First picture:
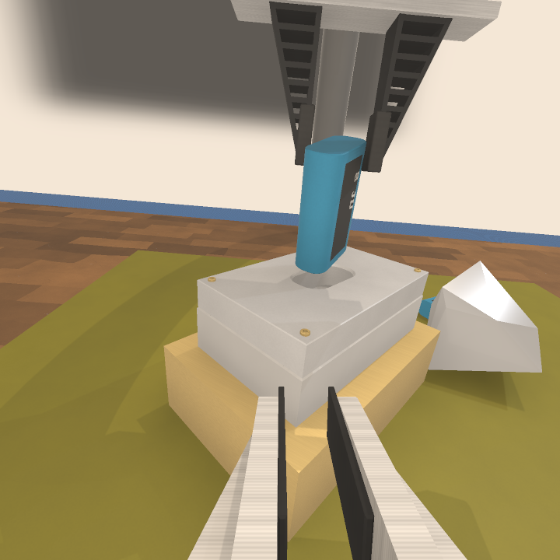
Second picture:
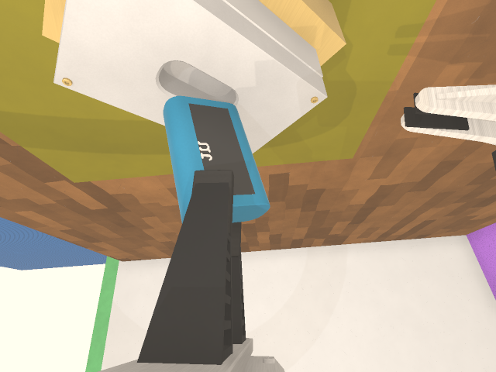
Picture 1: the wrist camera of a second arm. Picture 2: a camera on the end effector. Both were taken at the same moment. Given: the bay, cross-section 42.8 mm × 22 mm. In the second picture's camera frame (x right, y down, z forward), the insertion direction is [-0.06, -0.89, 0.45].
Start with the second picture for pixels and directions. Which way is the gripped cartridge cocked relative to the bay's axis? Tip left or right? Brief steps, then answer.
Tip at (201, 112)
30 mm back along its center line: (213, 157)
If it were straight, that would be at (200, 159)
The difference has a component of 13.3 px right
At about 2.09 px/mm, that's 13.3 / 2.09 = 6.4 mm
Its rear end leans asin(6.4 / 30) = 12° that way, so its tip points left
Answer: Left
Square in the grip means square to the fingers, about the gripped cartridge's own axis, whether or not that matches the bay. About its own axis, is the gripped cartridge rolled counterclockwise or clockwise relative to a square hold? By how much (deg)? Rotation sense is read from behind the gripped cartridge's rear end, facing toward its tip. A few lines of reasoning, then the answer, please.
Across its tip, its midline runs from (164, 107) to (234, 116)
Square in the fingers, that would run from (166, 121) to (236, 103)
So it's rolled about 29° clockwise
Answer: 29° clockwise
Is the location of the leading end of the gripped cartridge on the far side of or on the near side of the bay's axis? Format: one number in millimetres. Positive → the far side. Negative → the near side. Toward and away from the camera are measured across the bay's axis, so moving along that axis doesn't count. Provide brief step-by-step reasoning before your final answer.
The second picture: tip at (201, 112), bay at (199, 91)
The first picture: tip at (321, 255), bay at (324, 274)
Let g be the gap along the axis, d the offset away from the second picture's camera, and s the offset to the right in the second picture
s ≈ 1.6 mm
In the second picture it looks 10.2 mm out along the axis: 0.68 g + 0.73 d - 0.01 s = 10.2
In the first picture it looks -3.0 mm across the axis (right is positive): -0.99 d - 0.11 s = -3.0
Solving: g = 12.0 mm, d = 2.9 mm
Answer: 2.9
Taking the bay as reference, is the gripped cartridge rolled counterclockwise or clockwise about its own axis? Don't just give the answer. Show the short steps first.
Across its tip, its midline runs from (164, 107) to (234, 116)
Matched to the bay, that would run from (167, 101) to (230, 121)
So it's rolled about 13° counterclockwise
Answer: Counterclockwise
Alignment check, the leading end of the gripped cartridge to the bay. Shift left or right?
Left
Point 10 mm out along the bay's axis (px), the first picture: (326, 259)
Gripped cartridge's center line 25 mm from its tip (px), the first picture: (327, 215)
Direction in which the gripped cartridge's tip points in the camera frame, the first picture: [-0.04, 0.81, 0.59]
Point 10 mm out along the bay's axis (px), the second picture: (198, 105)
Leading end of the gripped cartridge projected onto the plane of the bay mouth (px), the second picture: (202, 95)
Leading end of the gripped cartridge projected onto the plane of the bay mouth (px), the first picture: (318, 275)
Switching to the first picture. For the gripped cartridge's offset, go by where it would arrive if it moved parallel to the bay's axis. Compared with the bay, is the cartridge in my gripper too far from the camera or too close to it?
It's too close to the camera.
